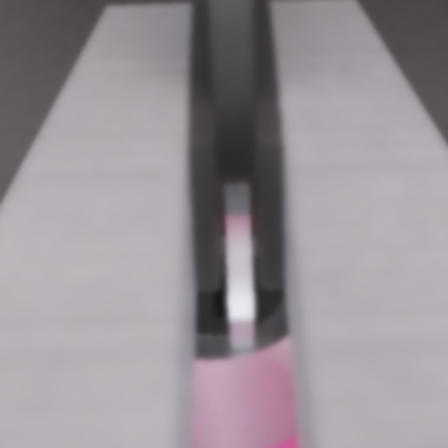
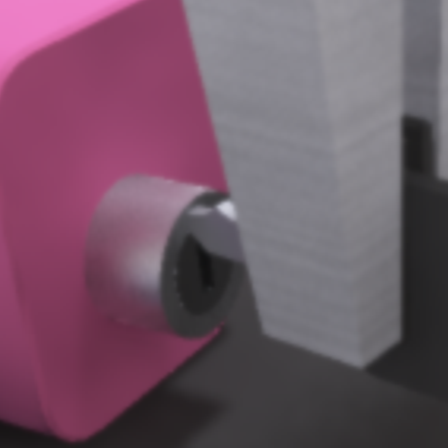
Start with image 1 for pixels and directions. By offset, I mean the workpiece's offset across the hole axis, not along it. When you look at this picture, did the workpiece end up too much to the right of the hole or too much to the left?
right
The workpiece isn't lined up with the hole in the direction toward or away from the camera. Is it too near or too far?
Too near
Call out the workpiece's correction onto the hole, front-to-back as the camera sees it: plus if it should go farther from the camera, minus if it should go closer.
+7.7 mm
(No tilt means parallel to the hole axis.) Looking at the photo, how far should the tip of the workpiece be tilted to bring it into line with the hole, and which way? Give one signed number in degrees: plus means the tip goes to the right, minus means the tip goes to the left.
6°
